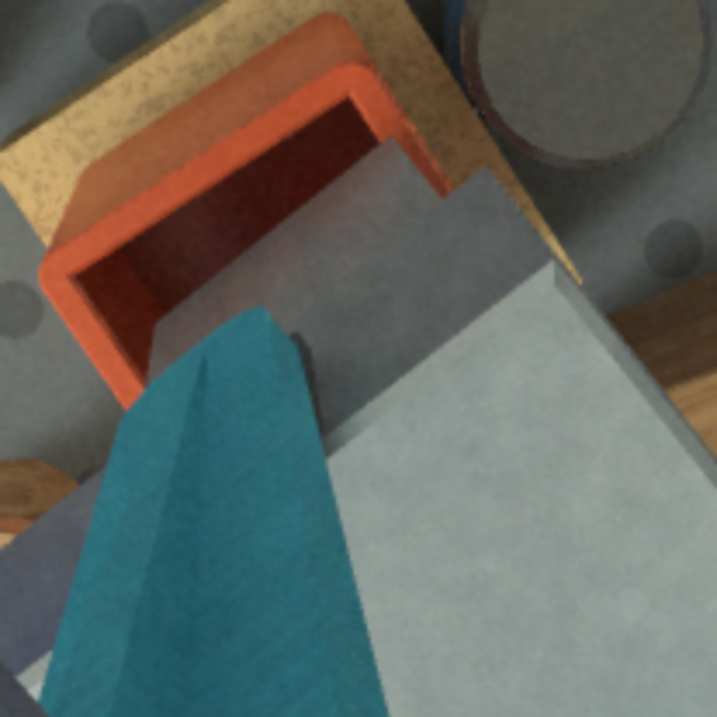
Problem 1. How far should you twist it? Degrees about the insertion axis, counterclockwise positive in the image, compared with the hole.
-6
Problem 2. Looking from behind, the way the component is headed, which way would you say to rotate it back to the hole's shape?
Clockwise.
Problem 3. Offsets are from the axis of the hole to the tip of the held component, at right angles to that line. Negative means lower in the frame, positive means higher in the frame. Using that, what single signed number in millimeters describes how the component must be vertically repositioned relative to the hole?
+1.5 mm
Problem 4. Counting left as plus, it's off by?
-8.2 mm
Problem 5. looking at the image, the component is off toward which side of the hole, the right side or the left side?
the right side
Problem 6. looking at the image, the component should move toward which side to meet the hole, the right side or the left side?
the left side
